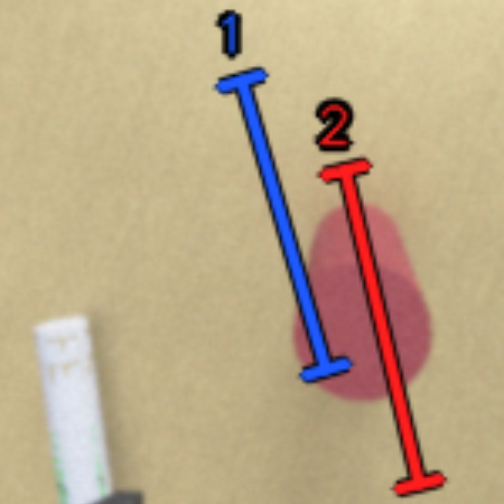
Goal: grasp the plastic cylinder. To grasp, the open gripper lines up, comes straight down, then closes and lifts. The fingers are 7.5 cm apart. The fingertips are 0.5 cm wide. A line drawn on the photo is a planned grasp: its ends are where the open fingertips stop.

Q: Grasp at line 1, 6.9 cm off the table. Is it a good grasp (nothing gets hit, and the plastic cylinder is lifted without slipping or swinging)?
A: No
